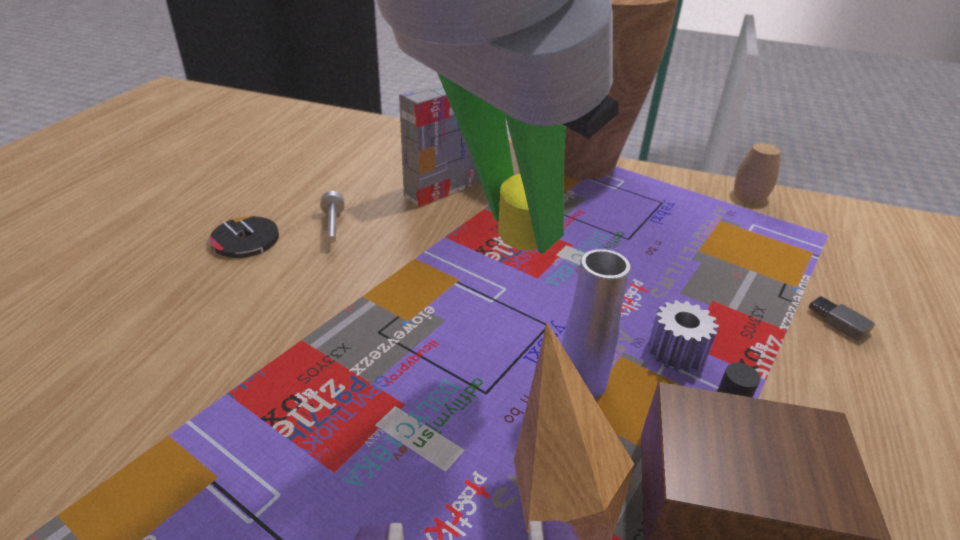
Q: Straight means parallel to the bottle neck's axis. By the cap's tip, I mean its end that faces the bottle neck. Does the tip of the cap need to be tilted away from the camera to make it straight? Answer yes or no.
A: no
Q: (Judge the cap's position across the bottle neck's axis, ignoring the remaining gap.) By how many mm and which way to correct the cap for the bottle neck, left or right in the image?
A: 39 mm right
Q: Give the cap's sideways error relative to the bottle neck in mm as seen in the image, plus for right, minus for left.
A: -39 mm
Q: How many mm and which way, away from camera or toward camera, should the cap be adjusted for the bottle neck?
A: 13 mm toward the camera.
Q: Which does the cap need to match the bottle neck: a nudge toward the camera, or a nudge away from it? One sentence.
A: It needs a nudge toward the camera.
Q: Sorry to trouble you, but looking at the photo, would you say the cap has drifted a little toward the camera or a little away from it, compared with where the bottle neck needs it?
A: away
